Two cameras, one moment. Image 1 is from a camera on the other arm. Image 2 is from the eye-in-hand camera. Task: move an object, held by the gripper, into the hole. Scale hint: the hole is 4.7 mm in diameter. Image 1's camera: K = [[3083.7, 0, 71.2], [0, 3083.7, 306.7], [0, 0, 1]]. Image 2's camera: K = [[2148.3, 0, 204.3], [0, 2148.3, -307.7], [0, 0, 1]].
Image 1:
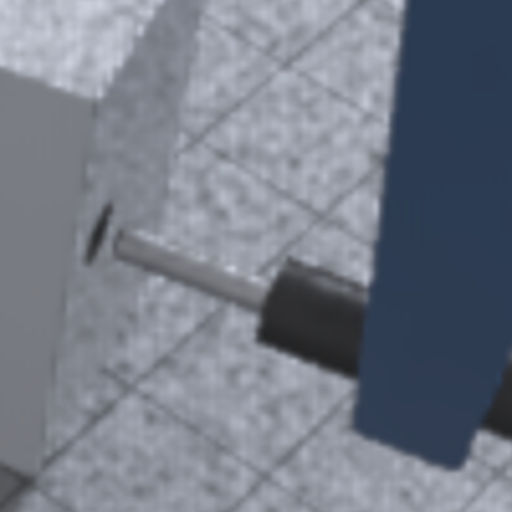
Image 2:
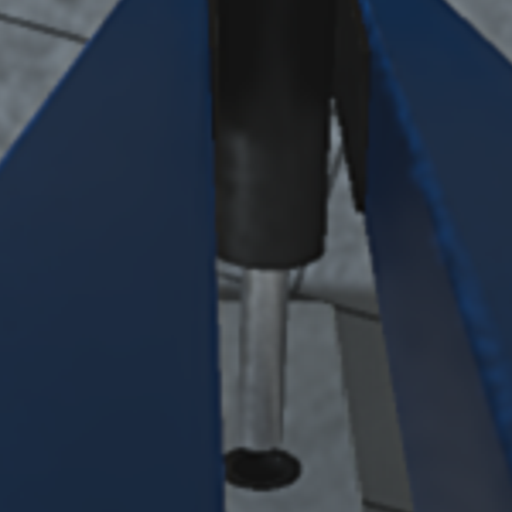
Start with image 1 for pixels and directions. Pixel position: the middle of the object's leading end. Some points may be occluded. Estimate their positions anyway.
[117, 240]
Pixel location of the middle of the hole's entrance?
[98, 234]
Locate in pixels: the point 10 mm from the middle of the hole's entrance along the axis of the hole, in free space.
[184, 266]
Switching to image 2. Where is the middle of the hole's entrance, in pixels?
[259, 468]
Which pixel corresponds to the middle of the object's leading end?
[259, 444]
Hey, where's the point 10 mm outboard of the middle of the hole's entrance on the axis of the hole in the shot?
[262, 358]
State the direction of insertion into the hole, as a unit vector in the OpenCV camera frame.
[-0.02, 0.99, 0.17]
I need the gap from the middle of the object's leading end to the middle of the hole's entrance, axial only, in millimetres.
2.2
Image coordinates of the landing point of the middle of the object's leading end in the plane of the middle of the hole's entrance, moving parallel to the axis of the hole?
[258, 468]
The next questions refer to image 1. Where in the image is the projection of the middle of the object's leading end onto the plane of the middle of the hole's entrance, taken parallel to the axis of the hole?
[98, 233]
